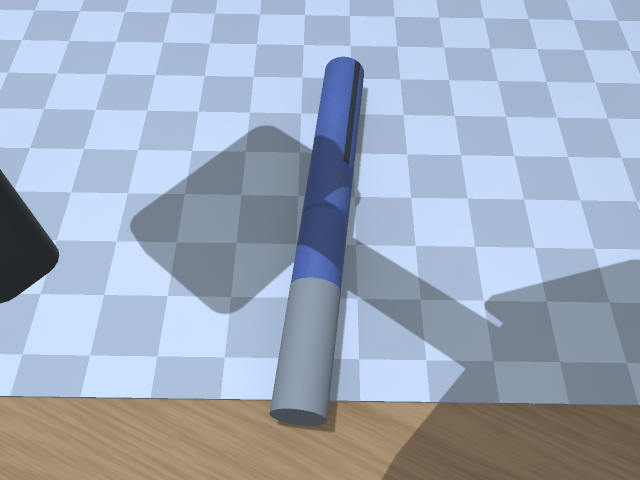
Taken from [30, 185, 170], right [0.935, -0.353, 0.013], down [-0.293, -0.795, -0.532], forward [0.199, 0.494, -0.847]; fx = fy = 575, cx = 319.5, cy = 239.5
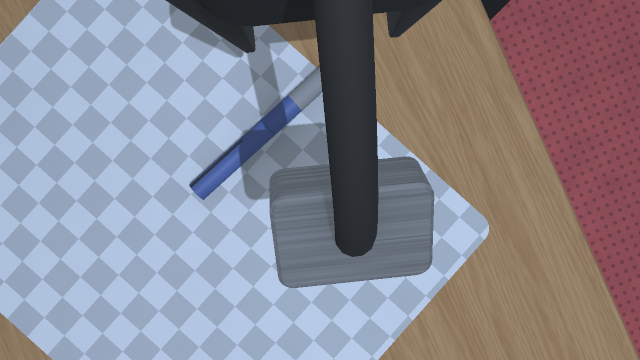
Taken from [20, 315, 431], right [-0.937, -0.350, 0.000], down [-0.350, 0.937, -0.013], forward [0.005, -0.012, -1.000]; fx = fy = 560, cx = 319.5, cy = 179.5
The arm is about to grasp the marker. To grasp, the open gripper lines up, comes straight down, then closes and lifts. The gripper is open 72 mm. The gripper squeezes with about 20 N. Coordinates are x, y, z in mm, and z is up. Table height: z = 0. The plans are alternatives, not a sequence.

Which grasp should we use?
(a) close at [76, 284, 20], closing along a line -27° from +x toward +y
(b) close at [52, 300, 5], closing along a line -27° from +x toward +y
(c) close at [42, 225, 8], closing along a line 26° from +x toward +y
(b)

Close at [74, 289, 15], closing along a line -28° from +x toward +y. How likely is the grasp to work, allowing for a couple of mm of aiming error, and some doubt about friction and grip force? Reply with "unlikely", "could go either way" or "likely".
unlikely

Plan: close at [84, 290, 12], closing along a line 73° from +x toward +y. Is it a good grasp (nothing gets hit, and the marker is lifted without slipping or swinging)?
No

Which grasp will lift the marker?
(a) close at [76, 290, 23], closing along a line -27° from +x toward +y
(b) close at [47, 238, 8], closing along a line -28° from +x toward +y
(b)

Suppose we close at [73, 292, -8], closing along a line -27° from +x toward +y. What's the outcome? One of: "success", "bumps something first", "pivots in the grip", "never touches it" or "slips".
bumps something first
